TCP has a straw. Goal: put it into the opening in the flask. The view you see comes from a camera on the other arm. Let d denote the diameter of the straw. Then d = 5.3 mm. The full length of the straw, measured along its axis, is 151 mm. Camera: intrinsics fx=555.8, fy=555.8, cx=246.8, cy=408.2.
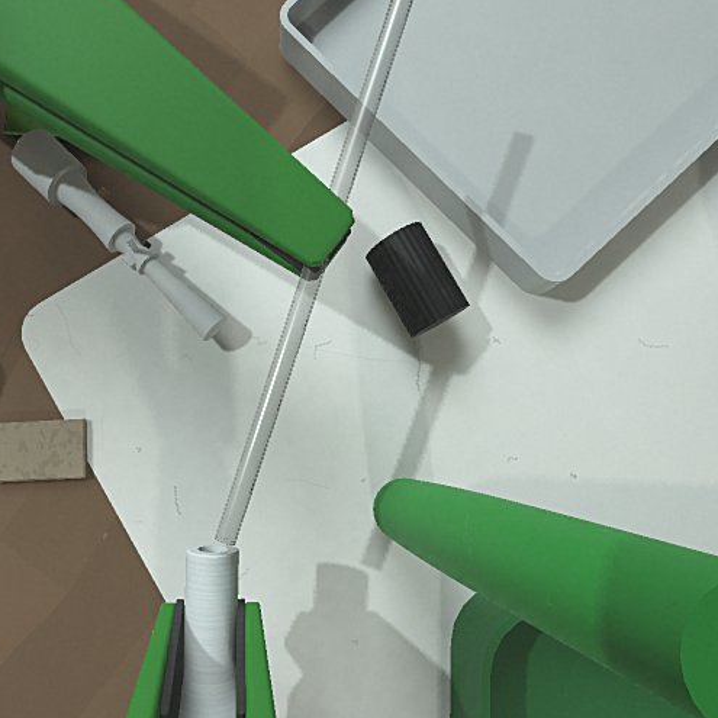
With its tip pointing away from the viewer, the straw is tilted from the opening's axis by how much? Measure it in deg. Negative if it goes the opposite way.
+1
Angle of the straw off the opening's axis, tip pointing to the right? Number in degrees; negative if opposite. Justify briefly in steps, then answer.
Tip at (224, 541)
50 mm back along its center line: (289, 344)
If it were straight, that would be at (229, 334)
The difference has a component of 59.4 px to the right
At about 4.12 px/mm, that's 59.4 / 4.12 = 14.4 mm
Its tail end leans asin(14.4 / 50) = 17° that way, so its tip points to the left
=> -17
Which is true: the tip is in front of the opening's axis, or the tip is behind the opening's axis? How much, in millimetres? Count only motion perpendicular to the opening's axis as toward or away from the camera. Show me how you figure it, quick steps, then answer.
Tip at (224, 541), opening at (212, 549)
Gap along the axis ≈ 3.6 mm
Pushed straight in, it lands at (224, 556)
Its miss has a component of 6.9 px toward the viewer
Scale that way ≈ 1.0 px/mm
Offset = 6.9 / 1.0 = 6.9 mm
=> 6.9 mm in front
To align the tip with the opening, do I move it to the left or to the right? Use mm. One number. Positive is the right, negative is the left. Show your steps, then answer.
Tip at (224, 541), opening at (212, 549)
Gap along the axis ≈ 3.6 mm
Pushed straight in, it lands at (224, 556)
Its miss has a component of 11.8 px to the right
Scale that way ≈ 4.05 px/mm
Offset = 11.8 / 4.05 = 2.9 mm
=> -2.9
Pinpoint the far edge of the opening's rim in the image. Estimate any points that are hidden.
(213, 545)
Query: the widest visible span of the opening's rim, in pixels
29
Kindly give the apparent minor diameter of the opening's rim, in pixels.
7
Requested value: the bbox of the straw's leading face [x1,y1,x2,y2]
[214, 537, 235, 545]
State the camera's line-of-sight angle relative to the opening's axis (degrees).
76
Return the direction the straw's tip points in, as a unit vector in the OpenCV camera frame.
[-0.31, 0.95, -0.01]
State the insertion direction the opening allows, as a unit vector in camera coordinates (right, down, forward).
[-0.02, 1.00, -0.01]
